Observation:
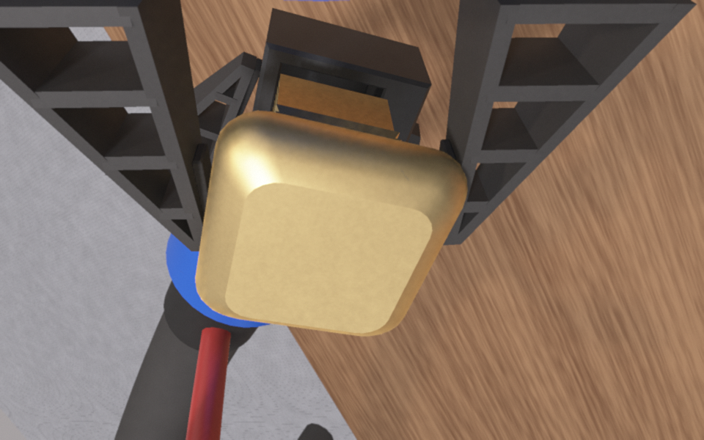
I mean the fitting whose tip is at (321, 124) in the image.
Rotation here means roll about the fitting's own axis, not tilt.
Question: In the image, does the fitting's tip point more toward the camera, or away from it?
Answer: away
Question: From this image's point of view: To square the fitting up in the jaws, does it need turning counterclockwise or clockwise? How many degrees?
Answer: counterclockwise, 16°
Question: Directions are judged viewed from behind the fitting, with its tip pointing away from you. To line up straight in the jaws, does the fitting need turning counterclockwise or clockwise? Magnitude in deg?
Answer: counterclockwise, 16°
